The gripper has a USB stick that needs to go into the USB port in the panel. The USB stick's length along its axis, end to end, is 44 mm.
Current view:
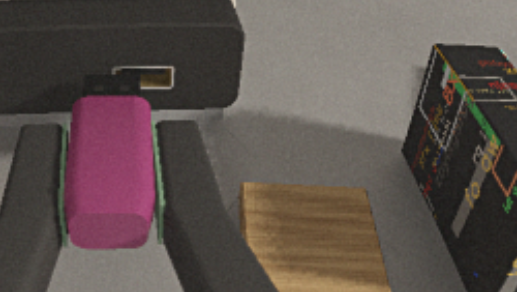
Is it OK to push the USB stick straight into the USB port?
Not yet. Tilt the USB stick's back end 2° right, pivoting on its tip. Shift the USB stick 7 mm right and 1 mm to the far side. Then guide it straight in.
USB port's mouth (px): (143, 77)
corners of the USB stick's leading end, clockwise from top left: (84, 74), (140, 73), (140, 91), (85, 91)
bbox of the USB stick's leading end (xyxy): [84, 73, 140, 91]
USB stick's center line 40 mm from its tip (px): (108, 214)
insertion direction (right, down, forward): [-0.06, -0.64, 0.77]
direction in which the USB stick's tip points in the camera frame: [-0.02, -0.64, 0.77]
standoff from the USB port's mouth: 2 mm
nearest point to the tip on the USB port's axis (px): (143, 82)
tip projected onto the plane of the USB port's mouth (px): (112, 77)
